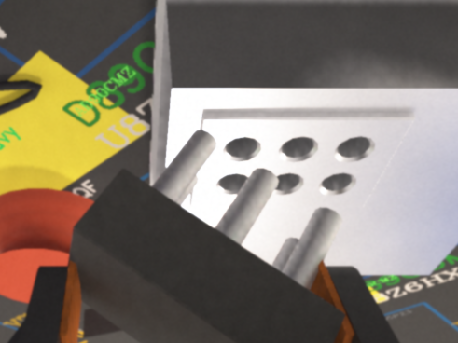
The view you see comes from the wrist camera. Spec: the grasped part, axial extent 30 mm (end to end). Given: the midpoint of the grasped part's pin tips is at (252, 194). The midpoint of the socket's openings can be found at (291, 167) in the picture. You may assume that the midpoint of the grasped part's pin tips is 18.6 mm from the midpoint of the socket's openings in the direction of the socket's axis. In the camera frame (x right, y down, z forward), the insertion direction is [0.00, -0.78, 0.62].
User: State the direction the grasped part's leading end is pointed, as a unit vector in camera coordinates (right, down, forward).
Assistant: [0.55, -0.67, 0.50]
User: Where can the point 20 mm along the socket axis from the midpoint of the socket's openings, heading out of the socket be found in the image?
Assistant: (310, 245)
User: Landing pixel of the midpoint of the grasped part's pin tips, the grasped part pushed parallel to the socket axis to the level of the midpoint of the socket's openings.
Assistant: (239, 120)
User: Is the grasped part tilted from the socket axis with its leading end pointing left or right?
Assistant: right
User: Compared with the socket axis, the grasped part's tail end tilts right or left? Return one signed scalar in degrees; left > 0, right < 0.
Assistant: +32
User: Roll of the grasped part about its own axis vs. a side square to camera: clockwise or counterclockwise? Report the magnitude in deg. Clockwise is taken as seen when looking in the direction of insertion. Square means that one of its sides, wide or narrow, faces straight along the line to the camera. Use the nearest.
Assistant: 2 deg clockwise
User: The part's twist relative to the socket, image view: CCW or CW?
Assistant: CW
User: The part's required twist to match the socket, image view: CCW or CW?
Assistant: CCW
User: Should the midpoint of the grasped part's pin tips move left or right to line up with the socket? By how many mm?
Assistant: 8.4 mm right
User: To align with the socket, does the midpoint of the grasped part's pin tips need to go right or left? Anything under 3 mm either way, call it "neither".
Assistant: right
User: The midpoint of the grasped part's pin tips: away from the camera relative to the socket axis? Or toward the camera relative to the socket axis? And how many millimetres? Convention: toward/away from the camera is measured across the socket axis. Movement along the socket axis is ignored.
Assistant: 18.5 mm toward
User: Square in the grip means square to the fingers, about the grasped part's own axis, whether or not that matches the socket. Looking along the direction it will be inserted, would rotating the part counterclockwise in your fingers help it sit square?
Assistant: Yes
